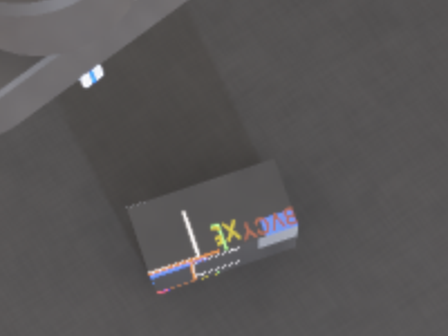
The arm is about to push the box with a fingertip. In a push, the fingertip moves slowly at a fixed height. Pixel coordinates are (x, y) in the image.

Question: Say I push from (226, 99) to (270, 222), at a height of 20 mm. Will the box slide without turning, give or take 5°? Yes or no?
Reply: No
